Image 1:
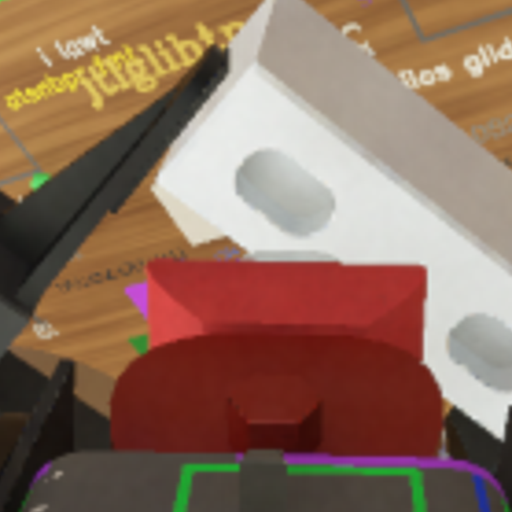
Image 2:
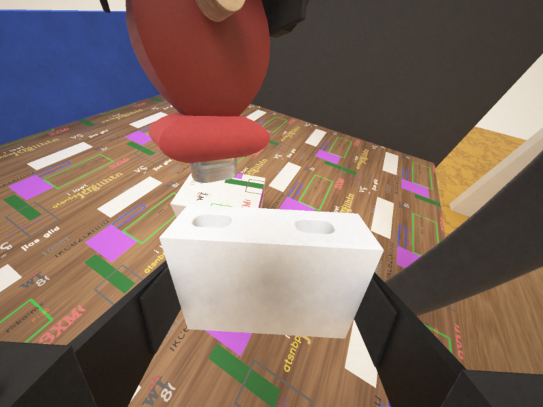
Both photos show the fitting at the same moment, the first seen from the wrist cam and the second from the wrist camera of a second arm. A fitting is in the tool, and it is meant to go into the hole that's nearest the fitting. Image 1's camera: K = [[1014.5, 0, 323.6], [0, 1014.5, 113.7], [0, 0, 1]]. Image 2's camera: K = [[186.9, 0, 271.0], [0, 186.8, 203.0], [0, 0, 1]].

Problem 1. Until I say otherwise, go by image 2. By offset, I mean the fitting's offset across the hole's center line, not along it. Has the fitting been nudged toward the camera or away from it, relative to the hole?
Toward it
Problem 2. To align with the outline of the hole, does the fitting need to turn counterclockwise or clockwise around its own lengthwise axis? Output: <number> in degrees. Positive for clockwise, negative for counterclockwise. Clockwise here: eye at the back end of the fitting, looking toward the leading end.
38
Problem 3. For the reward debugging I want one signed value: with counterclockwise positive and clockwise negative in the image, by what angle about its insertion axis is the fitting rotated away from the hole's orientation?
38°
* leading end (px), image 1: [290, 281]
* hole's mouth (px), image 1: [285, 193]
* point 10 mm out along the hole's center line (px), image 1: [280, 229]
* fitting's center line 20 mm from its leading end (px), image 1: [282, 391]
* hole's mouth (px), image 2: [212, 220]
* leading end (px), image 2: [215, 176]
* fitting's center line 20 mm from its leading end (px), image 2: [208, 94]
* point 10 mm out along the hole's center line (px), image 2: [209, 192]
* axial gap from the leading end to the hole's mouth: 15.9 mm
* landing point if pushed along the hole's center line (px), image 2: [220, 223]
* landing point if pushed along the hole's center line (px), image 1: [297, 218]
